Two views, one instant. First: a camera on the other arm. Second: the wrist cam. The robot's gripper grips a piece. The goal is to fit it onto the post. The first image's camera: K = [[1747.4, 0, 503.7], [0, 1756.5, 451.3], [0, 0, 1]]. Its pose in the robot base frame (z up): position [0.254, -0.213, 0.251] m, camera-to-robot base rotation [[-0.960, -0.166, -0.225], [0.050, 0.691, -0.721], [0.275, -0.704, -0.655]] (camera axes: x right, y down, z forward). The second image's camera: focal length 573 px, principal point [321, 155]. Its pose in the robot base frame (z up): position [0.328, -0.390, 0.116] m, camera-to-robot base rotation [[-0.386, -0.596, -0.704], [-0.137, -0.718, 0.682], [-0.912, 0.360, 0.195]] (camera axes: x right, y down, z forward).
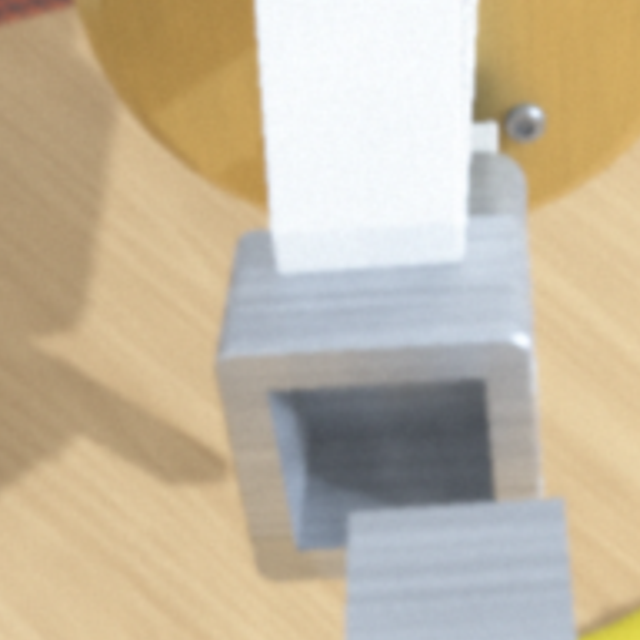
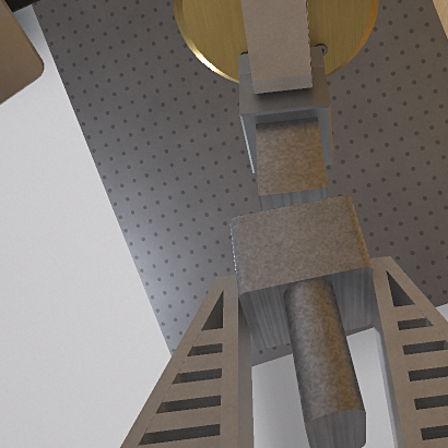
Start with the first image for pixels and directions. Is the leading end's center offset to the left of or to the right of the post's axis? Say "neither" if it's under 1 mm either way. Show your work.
Leading end at [387, 467], post at [464, 574]
Gap along the axis ≈ 11.7 mm
Pushed straight on, it lands at [386, 576]
Its miss has a component of 78.2 px left
Scale that way ≈ 12.79 px/mm
Offset = 78.2 / 12.79 = 6.1 mm
Answer: left
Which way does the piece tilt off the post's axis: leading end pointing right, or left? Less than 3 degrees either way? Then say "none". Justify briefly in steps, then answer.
Leading end at [387, 467]
20 mm back along its center line: [395, 324]
If it were straight, that would be at [388, 308]
The difference has a component of 5.8 px right
At about 10.98 px/mm, that's 5.8 / 10.98 = 0.5 mm
Its rear end leans asin(0.5 / 20) = 1° that way, so its leading end points left
Answer: none
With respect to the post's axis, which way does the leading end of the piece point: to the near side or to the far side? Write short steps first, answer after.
Leading end at [387, 467]
20 mm back along its center line: [395, 324]
If it were straight, that would be at [388, 308]
The difference has a component of 16.2 px to the far side
At about 8.3 px/mm, that's 16.2 / 8.3 = 2.0 mm
Its rear end leans asin(2.0 / 20) = 6° that way, so its leading end points to the near side
Answer: near side
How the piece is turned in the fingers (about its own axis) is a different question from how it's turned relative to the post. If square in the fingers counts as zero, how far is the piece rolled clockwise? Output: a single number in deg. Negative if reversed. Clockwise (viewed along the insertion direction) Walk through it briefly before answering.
Across its leading end, its midline runs from [235, 476] to [540, 459]
Square in the fingers, that would run from [235, 476] to [540, 459]
So it's rolled about 0°
Answer: 0
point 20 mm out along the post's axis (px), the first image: [459, 396]
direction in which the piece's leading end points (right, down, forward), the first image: [0.02, 0.64, -0.76]
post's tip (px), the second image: [296, 212]
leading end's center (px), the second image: [295, 239]
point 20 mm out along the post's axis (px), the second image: [303, 286]
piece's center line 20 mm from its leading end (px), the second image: [313, 322]
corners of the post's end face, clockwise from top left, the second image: [258, 195], [328, 187], [331, 228], [267, 235]
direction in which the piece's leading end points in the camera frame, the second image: [-0.20, -0.73, 0.66]
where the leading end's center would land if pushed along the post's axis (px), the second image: [292, 197]
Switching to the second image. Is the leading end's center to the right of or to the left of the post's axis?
left
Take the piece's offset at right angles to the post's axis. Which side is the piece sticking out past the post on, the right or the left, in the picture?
left
